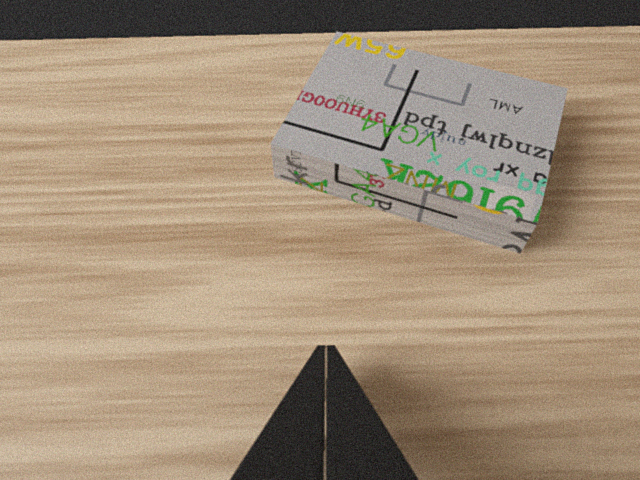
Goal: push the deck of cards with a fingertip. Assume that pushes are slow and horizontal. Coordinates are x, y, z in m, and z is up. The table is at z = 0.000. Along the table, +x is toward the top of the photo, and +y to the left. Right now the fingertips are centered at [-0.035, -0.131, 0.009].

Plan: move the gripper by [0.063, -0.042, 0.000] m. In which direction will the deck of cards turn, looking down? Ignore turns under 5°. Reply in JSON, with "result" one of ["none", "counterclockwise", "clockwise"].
{"result": "counterclockwise"}

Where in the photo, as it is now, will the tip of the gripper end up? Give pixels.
[459, 175]
